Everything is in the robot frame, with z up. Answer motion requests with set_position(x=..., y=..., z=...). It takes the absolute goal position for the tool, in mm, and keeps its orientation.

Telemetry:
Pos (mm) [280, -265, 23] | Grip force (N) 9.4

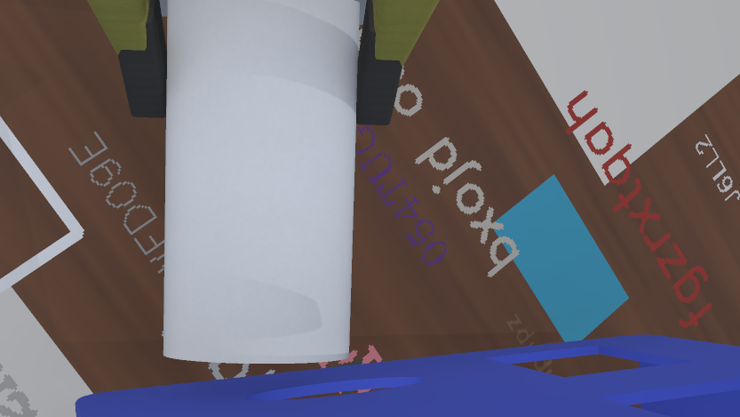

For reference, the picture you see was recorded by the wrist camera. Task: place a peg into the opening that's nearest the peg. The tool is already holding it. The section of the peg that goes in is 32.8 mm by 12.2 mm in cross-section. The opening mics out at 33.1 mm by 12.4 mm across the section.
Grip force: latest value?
9.4 N

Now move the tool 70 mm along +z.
set_position(x=280, y=-265, z=93)
